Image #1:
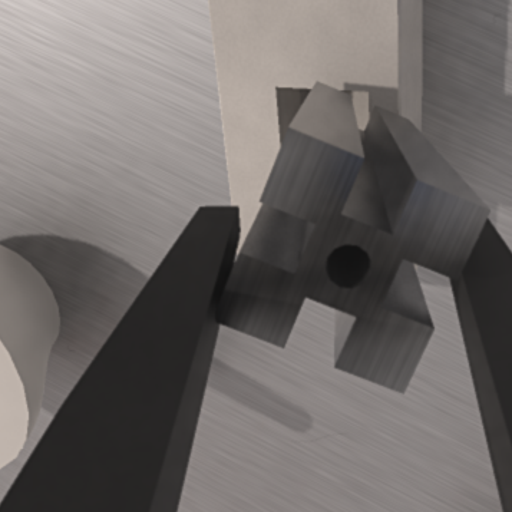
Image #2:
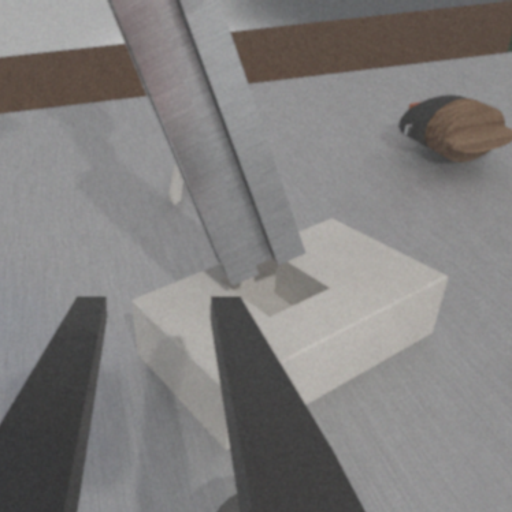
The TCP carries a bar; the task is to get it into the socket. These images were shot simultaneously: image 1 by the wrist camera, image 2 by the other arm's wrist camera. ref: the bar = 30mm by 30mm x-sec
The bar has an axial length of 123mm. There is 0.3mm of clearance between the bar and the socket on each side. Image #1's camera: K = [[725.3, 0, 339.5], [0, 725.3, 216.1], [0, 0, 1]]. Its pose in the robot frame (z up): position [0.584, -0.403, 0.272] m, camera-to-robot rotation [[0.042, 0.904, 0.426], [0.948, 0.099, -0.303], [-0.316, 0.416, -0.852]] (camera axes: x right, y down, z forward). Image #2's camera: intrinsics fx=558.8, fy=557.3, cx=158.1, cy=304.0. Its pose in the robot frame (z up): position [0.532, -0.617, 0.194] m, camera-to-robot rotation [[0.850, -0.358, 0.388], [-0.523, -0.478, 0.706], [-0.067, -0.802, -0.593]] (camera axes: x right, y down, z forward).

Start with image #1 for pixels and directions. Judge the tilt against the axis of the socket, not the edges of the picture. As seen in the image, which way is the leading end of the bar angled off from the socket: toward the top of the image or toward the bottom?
bottom

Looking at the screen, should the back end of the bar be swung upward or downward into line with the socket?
downward

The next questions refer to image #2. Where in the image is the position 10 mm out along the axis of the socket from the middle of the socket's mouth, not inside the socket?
(274, 262)

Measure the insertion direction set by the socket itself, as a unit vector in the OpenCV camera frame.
[0.07, 0.80, 0.59]

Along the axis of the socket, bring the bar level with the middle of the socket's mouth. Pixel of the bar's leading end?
(257, 273)

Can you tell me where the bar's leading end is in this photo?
(258, 256)

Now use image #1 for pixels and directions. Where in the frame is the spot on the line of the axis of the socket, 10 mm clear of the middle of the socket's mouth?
(312, 146)

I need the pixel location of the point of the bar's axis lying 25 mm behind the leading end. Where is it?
(344, 158)

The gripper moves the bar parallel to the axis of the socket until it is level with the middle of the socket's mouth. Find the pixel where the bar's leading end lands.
(351, 137)

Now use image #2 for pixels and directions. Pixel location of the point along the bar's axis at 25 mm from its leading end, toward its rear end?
(236, 200)

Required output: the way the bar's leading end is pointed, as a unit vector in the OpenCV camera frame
[0.40, 0.82, 0.40]

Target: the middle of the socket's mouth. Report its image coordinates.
(273, 283)

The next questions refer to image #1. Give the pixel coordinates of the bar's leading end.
(344, 146)

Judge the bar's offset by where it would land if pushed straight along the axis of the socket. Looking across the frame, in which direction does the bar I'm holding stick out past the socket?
To the right.

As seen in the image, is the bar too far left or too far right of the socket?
Too far right

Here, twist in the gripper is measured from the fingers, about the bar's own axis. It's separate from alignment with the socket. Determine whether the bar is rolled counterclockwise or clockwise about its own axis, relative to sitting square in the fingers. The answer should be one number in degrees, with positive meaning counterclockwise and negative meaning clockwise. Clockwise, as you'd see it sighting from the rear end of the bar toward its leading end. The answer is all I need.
-22

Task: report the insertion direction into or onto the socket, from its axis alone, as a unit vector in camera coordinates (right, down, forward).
[0.32, -0.42, 0.85]

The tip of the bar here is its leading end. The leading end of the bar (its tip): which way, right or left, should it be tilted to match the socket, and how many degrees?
Right, 18°

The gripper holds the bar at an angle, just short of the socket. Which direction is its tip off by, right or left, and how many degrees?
Left, 18 degrees

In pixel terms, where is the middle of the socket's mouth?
(323, 136)

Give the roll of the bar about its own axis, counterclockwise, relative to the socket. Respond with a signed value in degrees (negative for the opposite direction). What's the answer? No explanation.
-23

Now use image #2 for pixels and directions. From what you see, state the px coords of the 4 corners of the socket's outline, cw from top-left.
(219, 279), (277, 255), (330, 288), (269, 317)
